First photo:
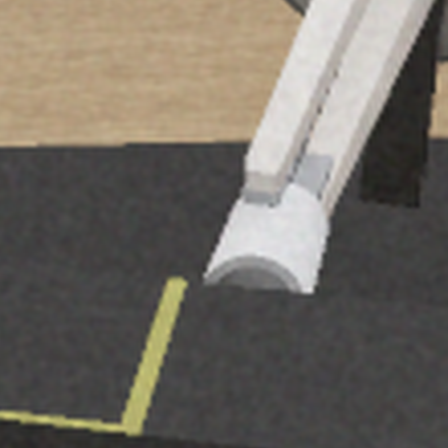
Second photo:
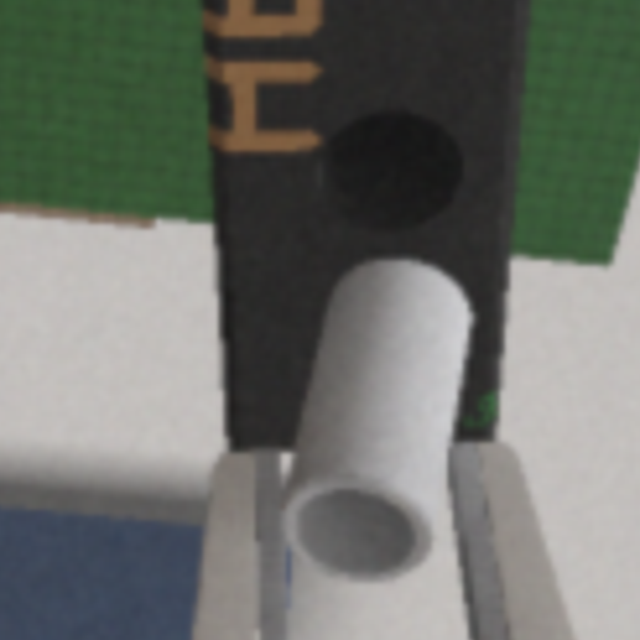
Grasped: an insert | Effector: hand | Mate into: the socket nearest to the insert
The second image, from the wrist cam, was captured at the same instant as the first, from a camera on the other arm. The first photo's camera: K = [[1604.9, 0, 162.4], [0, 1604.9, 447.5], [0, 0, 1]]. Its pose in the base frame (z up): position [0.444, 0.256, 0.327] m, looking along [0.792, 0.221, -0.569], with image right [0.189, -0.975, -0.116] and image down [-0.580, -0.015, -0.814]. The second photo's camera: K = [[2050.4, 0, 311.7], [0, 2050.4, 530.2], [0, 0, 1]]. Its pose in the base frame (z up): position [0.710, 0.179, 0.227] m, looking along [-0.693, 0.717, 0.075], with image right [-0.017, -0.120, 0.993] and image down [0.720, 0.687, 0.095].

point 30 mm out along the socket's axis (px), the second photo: (418, 428)
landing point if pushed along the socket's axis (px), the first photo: (236, 367)

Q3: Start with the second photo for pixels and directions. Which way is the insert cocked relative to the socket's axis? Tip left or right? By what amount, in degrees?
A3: right, 12°

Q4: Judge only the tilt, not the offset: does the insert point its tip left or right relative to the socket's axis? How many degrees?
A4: right, 12°
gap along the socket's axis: 10.5 mm
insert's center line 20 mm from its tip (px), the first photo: (274, 239)
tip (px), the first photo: (251, 307)
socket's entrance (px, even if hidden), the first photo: (298, 375)
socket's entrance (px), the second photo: (390, 173)
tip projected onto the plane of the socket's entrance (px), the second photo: (390, 232)

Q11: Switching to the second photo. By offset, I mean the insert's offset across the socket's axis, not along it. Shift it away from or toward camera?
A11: Toward
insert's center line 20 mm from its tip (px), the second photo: (363, 492)
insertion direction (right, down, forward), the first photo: [-0.18, 0.63, -0.76]
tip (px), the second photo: (399, 315)
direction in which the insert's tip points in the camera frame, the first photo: [-0.18, 0.46, -0.87]
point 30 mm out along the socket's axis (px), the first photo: (330, 215)
